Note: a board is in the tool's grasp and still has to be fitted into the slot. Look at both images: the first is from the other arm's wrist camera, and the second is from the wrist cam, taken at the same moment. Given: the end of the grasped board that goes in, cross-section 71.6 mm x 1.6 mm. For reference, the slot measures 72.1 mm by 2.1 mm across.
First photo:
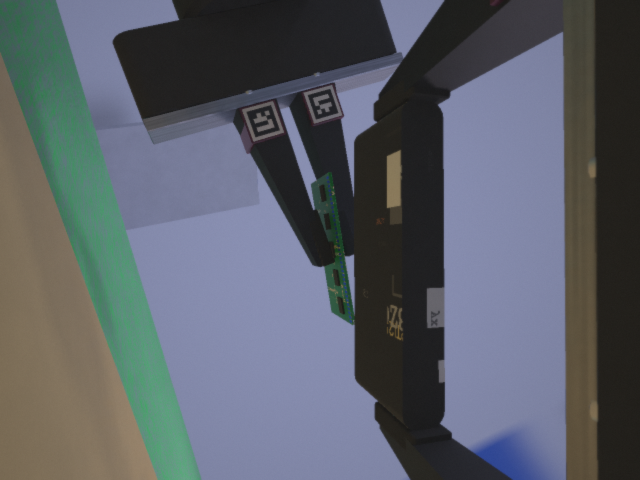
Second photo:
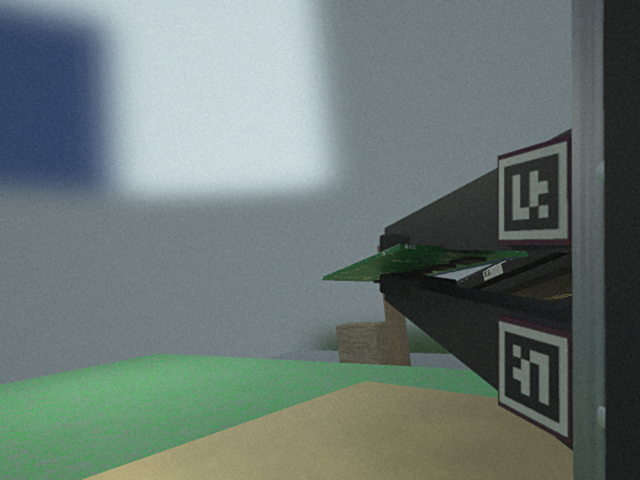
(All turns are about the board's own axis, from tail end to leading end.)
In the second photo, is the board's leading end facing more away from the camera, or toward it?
away
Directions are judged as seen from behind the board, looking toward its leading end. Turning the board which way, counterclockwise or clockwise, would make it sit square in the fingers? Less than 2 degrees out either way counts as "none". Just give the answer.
clockwise
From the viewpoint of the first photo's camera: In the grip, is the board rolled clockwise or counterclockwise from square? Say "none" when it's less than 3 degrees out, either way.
clockwise
